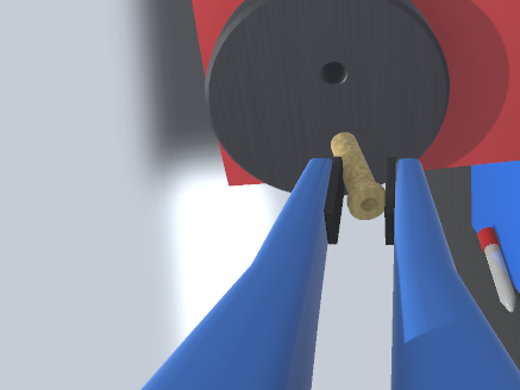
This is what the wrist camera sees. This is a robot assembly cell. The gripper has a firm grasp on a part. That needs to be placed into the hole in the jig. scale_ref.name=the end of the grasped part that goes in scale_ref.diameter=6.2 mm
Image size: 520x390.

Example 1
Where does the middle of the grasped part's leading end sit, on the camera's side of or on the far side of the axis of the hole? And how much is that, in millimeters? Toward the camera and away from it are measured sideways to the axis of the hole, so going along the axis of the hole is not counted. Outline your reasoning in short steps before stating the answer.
Leading end at (343, 143), hole at (334, 73)
Gap along the axis ≈ 45.1 mm
Pushed straight in, it lands at (335, 61)
Its miss has a component of 11.7 px towards the camera
Scale that way ≈ 2.9 px/mm
Offset = 11.7 / 2.9 = 4.0 mm
Final answer: camera's side, 4.0 mm
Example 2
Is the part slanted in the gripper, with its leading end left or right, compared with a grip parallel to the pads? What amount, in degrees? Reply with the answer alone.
left, 18°
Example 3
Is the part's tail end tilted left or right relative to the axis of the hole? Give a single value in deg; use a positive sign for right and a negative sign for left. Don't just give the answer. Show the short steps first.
Leading end at (343, 143)
20 mm back along its center line: (365, 195)
If it were straight, that would be at (349, 198)
The difference has a component of 16.3 px right
At about 4.88 px/mm, that's 16.3 / 4.88 = 3.3 mm
Its tail end leans asin(3.3 / 20) = 9° that way, so its leading end points left
Final answer: 9
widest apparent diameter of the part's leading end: 26 px
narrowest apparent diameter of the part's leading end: 21 px
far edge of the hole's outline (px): (335, 84)
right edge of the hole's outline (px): (346, 72)
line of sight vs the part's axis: 36°
